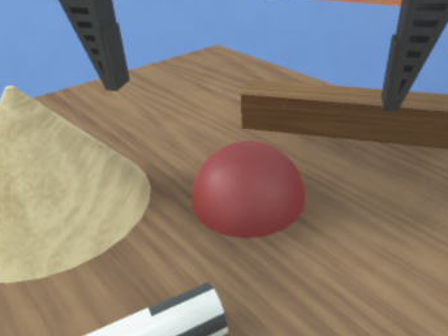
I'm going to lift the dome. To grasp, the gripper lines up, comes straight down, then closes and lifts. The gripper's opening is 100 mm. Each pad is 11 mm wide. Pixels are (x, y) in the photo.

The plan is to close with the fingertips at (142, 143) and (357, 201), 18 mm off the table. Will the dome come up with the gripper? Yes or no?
No
